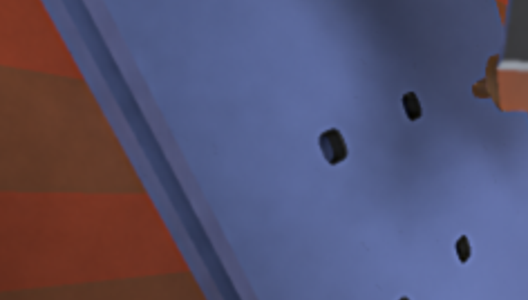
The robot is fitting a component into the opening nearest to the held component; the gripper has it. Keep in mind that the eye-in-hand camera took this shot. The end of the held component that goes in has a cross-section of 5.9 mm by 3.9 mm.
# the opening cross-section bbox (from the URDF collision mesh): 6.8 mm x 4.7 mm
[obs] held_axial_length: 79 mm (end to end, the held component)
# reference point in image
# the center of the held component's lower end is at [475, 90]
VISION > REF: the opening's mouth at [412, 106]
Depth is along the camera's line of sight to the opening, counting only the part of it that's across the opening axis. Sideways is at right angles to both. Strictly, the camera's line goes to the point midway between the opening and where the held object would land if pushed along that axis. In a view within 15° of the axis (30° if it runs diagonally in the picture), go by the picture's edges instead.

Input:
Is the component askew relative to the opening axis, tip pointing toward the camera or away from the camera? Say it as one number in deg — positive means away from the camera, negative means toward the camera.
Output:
0
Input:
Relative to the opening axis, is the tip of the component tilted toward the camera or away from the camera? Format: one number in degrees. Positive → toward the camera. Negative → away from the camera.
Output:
0
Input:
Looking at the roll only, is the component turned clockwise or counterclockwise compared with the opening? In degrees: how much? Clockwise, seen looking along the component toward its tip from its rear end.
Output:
Hard to tell from this view: somewhere between 18 degrees clockwise and 17 degrees counterclockwise. I'd look again from closer, or from another side.
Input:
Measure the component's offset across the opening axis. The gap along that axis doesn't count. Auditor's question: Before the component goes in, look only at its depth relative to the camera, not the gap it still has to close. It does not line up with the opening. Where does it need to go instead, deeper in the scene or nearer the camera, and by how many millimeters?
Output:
Nearer the camera, 6.7 mm
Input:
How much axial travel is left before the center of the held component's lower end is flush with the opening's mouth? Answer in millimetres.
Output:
11.7 mm
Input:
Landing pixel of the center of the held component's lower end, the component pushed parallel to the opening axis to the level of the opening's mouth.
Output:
[426, 103]
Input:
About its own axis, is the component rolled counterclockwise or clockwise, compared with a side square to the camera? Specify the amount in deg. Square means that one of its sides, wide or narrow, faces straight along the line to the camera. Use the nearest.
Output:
Can't tell exactly from this view: somewhere between 15 degrees clockwise and 20 degrees counterclockwise. I'd look again from closer, or from another side.
